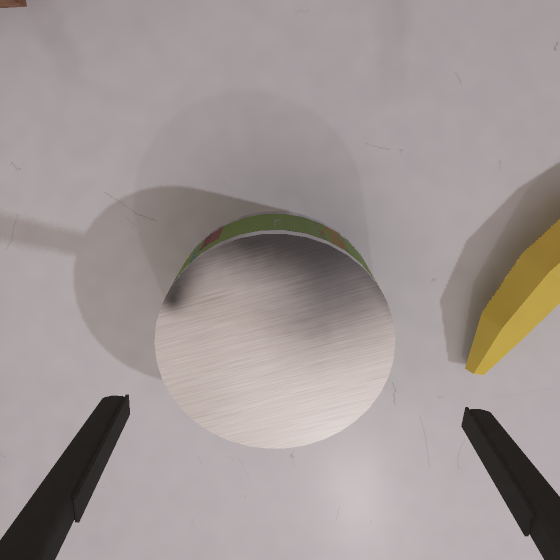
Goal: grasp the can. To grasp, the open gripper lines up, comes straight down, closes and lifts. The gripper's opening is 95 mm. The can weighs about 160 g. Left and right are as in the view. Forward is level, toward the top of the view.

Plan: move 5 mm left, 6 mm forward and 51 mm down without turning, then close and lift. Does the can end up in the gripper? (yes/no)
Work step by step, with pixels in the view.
Open fingertips: (152, 311) and (402, 321)
Their height above the table: 20 mm
Way in: clear.
The fingers overlap it by 15 mm from their tips.
Width at the pads: 83 mm
Once gripped, the pads press on it about 5° from head-on.
Weight: about 160 g
Center of mass: (275, 328), 6 mm horizontally from the middle of where it's gripped
The pads can hold that.
Answer: yes
